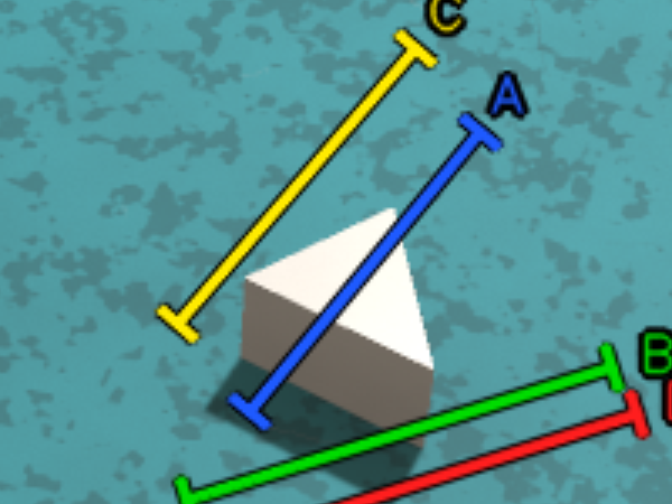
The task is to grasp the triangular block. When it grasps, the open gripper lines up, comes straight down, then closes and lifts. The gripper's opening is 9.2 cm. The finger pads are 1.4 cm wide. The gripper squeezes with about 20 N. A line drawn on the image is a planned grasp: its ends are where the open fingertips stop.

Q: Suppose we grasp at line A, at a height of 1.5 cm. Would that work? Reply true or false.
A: true
